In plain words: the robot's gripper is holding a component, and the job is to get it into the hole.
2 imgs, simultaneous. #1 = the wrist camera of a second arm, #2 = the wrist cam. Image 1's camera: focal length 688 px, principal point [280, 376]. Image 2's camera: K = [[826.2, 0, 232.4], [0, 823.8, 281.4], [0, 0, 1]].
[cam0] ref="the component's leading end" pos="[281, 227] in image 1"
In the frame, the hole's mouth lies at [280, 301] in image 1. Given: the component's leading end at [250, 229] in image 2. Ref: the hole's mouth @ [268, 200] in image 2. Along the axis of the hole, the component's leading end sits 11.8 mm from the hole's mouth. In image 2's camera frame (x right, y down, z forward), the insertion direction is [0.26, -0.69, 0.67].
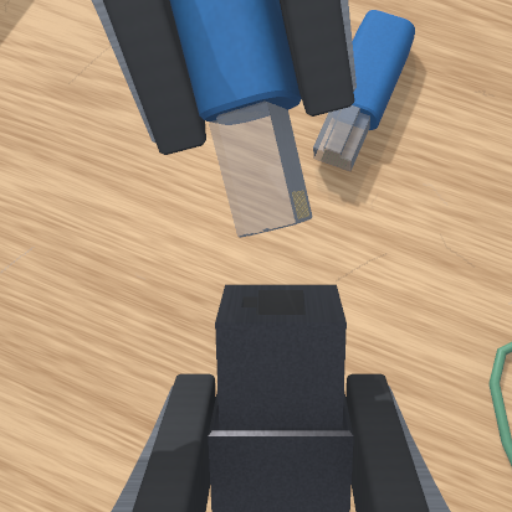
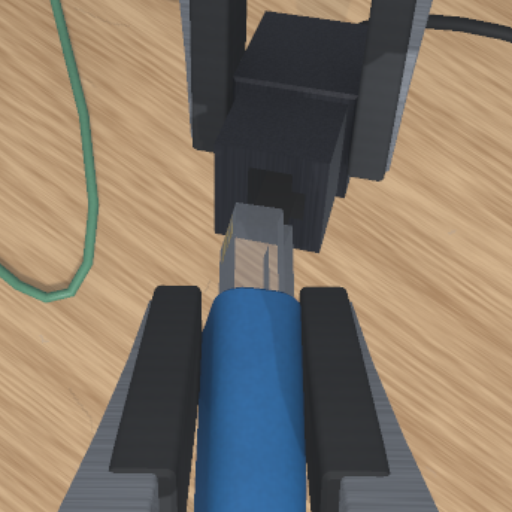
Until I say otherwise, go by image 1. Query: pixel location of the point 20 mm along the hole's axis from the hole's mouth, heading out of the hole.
[280, 159]
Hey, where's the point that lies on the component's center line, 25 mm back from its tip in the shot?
[233, 29]
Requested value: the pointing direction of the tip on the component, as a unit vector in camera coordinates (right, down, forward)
[0.24, 0.94, 0.22]
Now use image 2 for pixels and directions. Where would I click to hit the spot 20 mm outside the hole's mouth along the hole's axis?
[235, 290]
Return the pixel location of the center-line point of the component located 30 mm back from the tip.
[248, 423]
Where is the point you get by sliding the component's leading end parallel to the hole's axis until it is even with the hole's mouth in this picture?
[269, 179]
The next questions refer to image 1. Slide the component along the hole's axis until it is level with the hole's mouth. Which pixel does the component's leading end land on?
[281, 311]
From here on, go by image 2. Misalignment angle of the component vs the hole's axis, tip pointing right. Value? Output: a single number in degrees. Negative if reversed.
-16
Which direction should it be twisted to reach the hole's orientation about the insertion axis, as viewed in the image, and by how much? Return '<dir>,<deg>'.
counterclockwise,12
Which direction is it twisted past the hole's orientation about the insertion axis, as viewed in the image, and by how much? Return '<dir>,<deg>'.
clockwise,12
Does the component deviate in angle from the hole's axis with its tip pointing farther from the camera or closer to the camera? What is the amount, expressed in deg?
closer, 7°
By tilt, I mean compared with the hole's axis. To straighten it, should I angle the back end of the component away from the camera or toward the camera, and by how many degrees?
Toward the camera, 7 degrees
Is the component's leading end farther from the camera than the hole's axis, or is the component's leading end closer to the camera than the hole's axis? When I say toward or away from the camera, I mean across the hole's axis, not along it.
closer
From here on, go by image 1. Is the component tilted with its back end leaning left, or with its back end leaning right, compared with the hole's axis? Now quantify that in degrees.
left, 14°
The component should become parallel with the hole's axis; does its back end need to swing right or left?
right
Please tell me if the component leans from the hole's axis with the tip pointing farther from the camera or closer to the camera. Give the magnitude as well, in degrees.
closer, 10°
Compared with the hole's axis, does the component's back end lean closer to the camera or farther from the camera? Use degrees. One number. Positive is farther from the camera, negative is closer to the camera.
10
